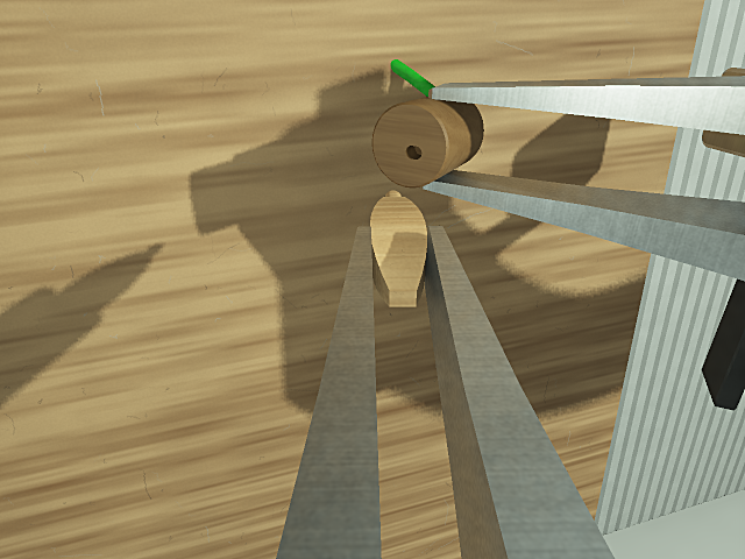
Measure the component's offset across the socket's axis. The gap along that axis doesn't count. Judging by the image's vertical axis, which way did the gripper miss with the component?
Down

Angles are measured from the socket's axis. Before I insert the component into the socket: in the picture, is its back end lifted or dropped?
Dropped

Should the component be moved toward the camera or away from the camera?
toward the camera

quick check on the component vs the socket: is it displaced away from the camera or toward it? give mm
away from the camera, 5.2 mm

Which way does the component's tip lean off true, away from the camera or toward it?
Away
